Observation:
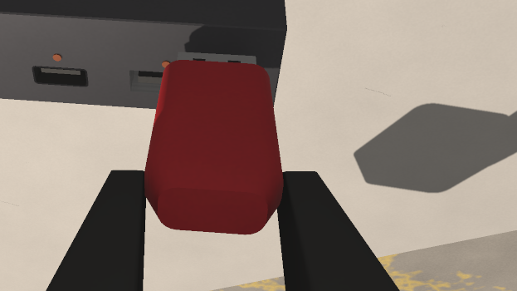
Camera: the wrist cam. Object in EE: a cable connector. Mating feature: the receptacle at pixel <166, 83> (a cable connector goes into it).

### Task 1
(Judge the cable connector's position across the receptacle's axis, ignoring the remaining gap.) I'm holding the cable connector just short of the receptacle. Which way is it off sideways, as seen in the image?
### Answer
Right.

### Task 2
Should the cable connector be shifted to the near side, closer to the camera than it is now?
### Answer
No

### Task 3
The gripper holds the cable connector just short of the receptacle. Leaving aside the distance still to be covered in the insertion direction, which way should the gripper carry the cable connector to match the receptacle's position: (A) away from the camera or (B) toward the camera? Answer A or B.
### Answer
A

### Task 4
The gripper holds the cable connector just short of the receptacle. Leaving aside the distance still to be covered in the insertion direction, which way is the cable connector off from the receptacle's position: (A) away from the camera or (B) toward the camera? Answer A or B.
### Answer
B

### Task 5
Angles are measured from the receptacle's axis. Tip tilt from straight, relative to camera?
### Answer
14° away from the camera.

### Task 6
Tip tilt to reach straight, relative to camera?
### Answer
14° toward the camera.
